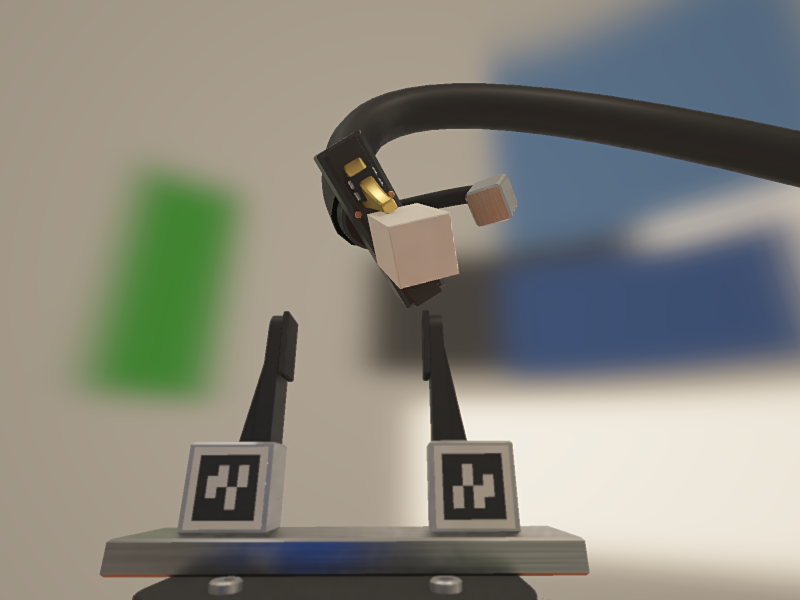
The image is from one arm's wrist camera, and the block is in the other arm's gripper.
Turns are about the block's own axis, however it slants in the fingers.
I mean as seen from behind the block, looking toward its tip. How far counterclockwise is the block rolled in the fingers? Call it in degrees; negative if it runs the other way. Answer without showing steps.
18.6
